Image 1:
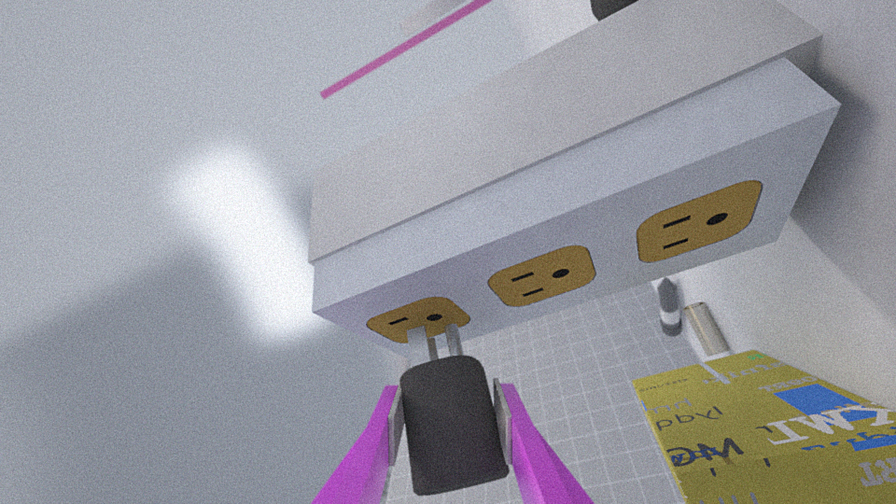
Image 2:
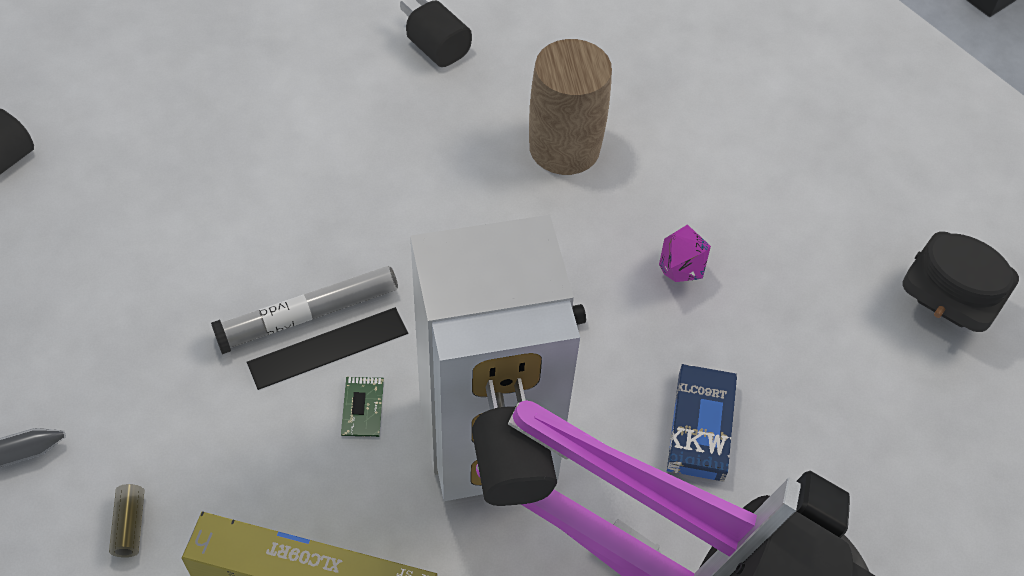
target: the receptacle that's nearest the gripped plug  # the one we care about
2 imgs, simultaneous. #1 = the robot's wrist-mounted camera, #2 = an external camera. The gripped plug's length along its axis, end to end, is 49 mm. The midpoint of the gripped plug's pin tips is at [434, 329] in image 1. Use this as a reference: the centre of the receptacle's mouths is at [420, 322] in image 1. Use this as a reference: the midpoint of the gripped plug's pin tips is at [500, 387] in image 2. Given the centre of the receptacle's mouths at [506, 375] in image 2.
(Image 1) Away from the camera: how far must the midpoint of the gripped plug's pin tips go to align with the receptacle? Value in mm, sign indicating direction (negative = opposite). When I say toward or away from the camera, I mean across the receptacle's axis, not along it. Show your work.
Image 1: tip at [434, 329], receptacle at [420, 322]
Image 2: tip at [500, 387], receptacle at [506, 375]
Let g be the gap along the axis, d the offset away from image 1's camera, and s the offset to the right in image 1
s ≈ 4.9 mm
In image 1 it looks 3.3 mm out along the axis: 0.91 g + 0.42 d - 0.01 s = 3.3
In image 2 it looks -3.9 mm across the axis (right is positive): -0.83 d - 0.56 s = -3.9
Solving: g = 3.0 mm, d = 1.4 mm
So: -1.4
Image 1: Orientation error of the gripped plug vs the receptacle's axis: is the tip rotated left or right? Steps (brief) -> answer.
Tip at [434, 329]
30 mm back along its center line: [451, 418]
If it were straight, that would be at [446, 418]
The difference has a component of 4.8 px right
At about 3.19 px/mm, that's 4.8 / 3.19 = 1.5 mm
Its rear end leans asin(1.5 / 30) = 3° that way, so its tip points left
So: left
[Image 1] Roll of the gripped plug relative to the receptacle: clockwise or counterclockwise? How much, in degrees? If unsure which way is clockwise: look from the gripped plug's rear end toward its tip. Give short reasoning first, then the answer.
Across its tip, its midline runs from [413, 336] to [456, 323]
Matched to the receptacle, that would run from [415, 337] to [455, 322]
So it's rolled about 11° clockwise
So: clockwise, 11°
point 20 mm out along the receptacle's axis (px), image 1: [426, 378]
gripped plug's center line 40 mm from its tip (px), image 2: [517, 473]
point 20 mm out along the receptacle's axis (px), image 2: [516, 416]
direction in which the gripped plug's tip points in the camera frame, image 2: [-0.18, -0.84, 0.50]
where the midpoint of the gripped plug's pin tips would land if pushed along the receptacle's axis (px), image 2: [498, 381]
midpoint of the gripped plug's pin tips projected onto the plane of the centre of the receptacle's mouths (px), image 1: [433, 322]
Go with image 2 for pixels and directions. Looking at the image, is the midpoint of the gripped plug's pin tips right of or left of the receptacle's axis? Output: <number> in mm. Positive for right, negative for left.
-3.9
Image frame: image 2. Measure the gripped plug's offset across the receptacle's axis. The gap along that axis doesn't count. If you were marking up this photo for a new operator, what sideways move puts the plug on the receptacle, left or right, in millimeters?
Right, 3.9 mm
